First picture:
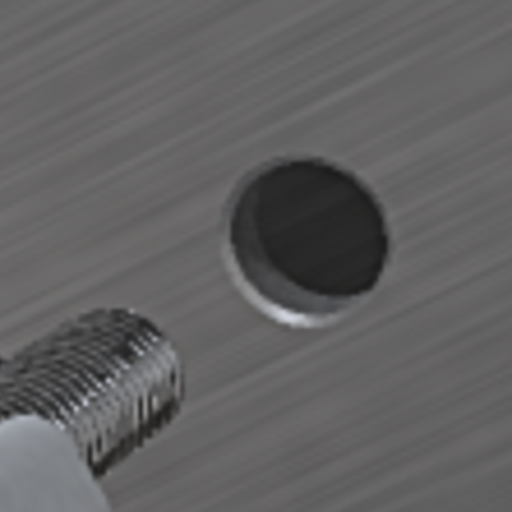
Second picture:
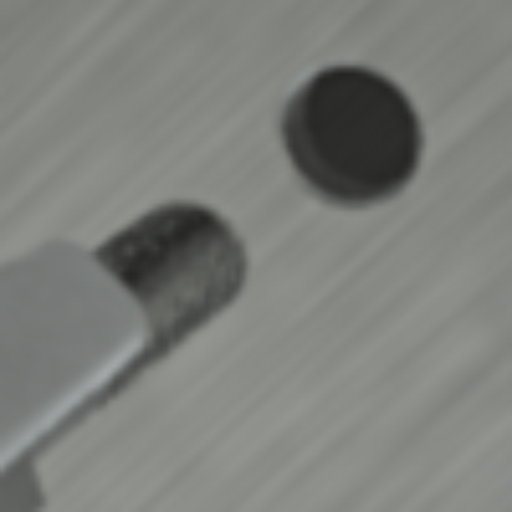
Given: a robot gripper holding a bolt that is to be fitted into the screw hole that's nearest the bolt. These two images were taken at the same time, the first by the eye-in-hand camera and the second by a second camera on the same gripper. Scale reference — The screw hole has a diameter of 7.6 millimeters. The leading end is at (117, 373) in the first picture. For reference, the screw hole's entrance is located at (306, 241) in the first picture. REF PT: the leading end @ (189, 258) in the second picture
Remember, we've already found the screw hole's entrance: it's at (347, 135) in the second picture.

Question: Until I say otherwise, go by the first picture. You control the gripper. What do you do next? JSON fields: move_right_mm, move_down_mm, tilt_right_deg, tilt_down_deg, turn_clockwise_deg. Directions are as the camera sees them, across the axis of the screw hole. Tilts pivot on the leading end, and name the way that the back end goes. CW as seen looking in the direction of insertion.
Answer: {"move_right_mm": 0.1, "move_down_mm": 0.2, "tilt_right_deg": 0, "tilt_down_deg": 0, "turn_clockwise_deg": 0}
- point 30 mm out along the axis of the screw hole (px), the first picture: (75, 411)
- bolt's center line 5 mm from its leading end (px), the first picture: (73, 405)
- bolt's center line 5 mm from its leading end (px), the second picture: (151, 286)
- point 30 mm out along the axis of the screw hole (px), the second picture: (146, 283)
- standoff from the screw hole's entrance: 25 mm
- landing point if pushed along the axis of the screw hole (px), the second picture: (351, 138)
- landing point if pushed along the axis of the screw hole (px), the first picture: (303, 236)
